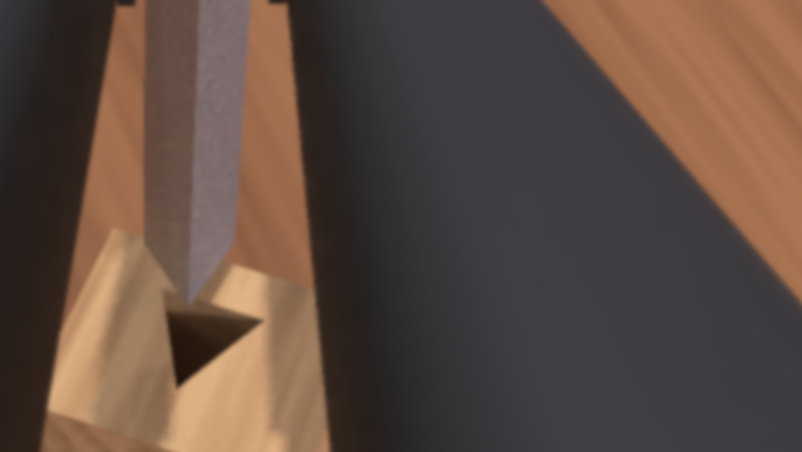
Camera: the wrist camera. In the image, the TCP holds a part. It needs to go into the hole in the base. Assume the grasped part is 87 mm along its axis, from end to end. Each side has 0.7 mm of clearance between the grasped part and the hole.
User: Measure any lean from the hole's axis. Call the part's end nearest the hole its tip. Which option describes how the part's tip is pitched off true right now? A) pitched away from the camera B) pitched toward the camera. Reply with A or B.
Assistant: B

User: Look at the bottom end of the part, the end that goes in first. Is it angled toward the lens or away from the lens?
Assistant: toward

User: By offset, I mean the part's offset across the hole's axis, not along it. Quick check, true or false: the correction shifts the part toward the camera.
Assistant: True

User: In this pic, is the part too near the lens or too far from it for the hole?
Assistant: Too far

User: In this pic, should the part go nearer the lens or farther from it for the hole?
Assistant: Nearer

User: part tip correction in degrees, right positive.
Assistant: 5

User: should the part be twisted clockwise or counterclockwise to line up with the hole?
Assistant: clockwise

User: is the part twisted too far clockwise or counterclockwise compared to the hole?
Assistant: counterclockwise
